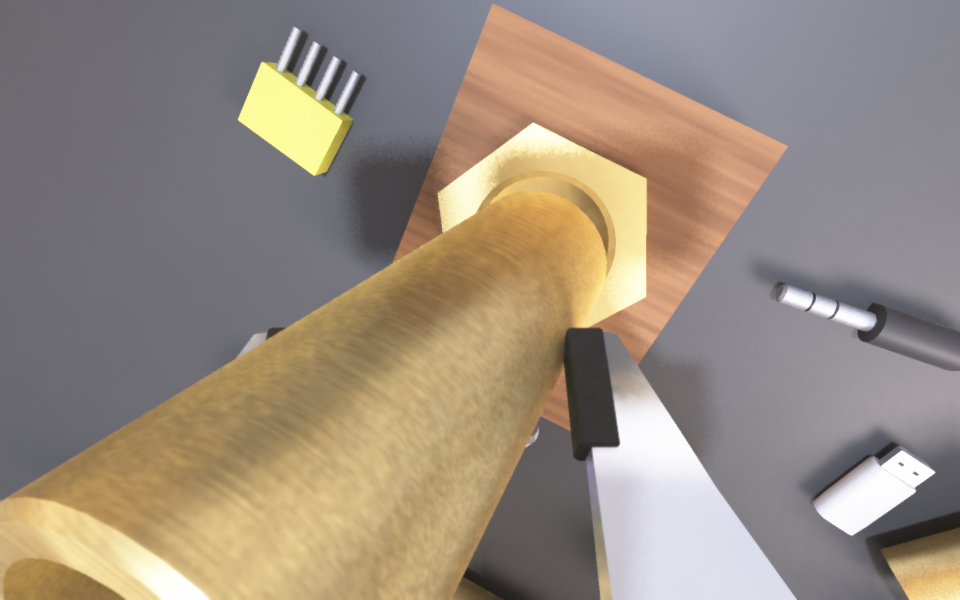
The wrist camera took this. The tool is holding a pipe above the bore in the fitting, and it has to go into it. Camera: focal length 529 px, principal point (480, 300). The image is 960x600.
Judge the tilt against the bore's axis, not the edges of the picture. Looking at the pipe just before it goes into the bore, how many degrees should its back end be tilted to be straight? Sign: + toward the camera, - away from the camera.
+4°
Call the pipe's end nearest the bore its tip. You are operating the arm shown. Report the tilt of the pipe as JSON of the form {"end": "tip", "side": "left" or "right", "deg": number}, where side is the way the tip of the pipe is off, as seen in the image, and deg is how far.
{"end": "tip", "side": "right", "deg": 8}
